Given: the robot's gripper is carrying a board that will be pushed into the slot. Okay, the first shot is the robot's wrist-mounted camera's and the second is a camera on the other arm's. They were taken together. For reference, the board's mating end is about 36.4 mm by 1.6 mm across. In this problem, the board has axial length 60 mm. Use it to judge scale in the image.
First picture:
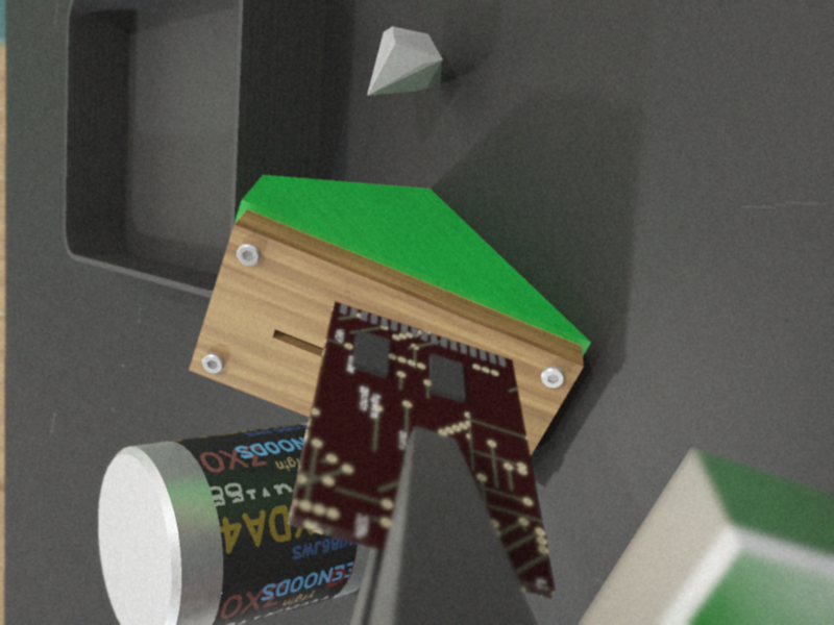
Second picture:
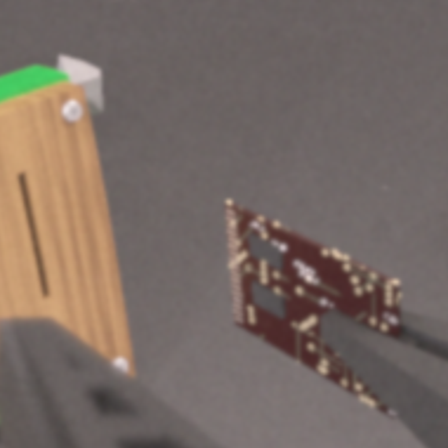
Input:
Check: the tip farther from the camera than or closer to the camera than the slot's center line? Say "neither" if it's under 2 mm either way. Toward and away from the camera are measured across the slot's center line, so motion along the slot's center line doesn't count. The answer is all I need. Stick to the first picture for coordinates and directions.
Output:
closer
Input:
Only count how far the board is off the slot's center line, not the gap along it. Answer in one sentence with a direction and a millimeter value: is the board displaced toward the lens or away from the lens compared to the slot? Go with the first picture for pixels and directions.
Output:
It is displaced 36.3 mm toward the lens.
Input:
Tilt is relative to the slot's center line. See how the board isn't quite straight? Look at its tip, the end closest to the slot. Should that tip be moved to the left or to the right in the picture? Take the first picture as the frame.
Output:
Right
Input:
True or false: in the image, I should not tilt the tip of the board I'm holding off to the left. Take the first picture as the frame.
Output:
True
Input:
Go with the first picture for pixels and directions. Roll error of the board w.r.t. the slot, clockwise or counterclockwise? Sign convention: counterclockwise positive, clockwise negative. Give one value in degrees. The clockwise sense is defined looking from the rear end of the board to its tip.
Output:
+1.0
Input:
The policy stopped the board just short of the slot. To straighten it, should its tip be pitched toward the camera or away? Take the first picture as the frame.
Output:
Its tip should be pitched toward the camera.
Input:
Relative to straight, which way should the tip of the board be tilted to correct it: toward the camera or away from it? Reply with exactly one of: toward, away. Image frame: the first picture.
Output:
toward
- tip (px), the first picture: [423, 333]
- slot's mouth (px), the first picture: [343, 361]
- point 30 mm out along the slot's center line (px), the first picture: [317, 431]
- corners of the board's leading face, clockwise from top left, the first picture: [334, 300], [512, 359], [509, 365], [331, 307]
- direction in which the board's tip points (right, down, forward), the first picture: [0.00, -0.46, 0.89]
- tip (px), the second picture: [231, 263]
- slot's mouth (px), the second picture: [34, 236]
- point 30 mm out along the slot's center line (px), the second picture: [92, 265]
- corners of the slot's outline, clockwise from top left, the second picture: [17, 174], [25, 170], [51, 296], [43, 299]
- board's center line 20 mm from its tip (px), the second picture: [283, 290]
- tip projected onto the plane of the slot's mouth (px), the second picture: [152, 228]
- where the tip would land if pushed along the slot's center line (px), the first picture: [441, 253]
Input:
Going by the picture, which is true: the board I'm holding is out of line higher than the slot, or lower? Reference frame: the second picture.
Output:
higher
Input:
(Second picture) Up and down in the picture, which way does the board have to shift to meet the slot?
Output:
Down
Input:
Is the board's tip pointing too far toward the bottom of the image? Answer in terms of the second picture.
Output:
No
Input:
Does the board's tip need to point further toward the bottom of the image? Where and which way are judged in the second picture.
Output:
Yes
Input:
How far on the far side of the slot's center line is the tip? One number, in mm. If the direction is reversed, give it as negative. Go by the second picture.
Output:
+36.0
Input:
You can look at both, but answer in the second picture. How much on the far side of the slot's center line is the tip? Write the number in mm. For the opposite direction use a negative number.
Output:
+36.0
